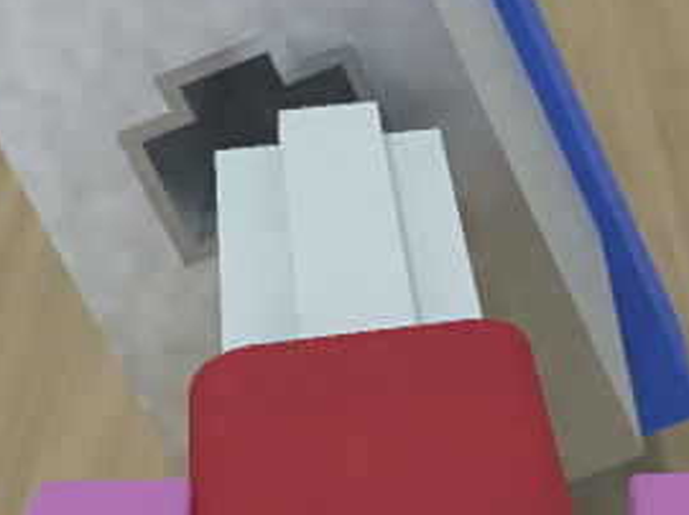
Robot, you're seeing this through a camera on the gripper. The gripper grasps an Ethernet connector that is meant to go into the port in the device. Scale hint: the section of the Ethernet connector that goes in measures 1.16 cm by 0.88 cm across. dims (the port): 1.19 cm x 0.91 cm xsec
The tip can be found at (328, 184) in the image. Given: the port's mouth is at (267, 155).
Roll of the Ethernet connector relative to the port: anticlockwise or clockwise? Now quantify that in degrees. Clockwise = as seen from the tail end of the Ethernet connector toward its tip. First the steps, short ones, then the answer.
Across its tip, its midline runs from (218, 196) to (437, 173)
Matched to the port, that would run from (228, 228) to (429, 141)
So it's rolled about 23° clockwise
So: Clockwise, 23 degrees
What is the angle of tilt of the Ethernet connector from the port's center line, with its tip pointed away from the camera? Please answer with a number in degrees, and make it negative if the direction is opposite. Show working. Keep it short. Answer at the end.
Tip at (328, 184)
10 mm back along its center line: (349, 344)
If it were straight, that would be at (318, 314)
The difference has a component of 31.6 px further from the camera
At about 18.82 px/mm, that's 31.6 / 18.82 = 1.7 mm
Its tail end leans asin(1.7 / 10) = 10° that way, so its tip points nearer to the camera
So: -10
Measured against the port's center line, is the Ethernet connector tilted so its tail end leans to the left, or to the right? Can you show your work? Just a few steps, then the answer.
Tip at (328, 184)
10 mm back along its center line: (349, 344)
If it were straight, that would be at (318, 314)
The difference has a component of 34.7 px to the right
At about 21.5 px/mm, that's 34.7 / 21.5 = 1.6 mm
Its tail end leans asin(1.6 / 10) = 9° that way, so its tip points to the left
So: Right
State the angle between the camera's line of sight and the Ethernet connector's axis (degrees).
45 degrees
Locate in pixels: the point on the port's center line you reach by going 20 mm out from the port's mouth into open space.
(223, 435)
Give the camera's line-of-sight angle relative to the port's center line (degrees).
33 degrees
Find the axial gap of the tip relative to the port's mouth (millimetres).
2.4 mm
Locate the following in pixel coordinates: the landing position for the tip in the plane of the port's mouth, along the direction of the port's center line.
(331, 158)
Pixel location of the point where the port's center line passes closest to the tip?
(262, 181)
